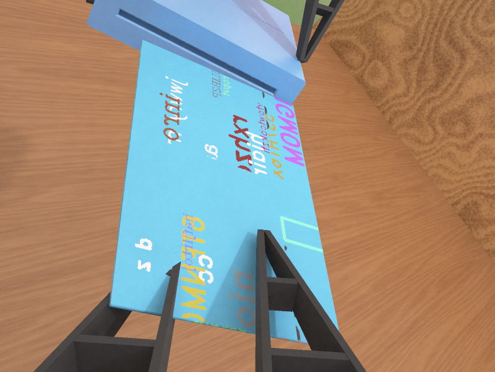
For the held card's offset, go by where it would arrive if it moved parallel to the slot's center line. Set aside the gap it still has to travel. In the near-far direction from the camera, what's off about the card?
It's too far from the camera.
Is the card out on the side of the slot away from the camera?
Yes
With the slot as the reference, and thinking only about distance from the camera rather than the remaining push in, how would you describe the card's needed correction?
Closer to the camera
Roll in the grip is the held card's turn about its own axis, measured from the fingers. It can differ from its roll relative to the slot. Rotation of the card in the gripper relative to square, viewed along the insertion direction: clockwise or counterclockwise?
Clockwise
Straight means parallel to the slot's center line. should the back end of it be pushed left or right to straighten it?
left
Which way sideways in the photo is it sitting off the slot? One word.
right
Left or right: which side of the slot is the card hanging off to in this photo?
right
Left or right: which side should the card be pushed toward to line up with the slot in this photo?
left
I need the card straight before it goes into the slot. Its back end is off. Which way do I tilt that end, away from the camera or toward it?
Toward the camera.
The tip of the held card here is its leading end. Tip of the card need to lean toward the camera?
No
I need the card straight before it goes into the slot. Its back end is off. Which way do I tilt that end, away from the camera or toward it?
Toward the camera.
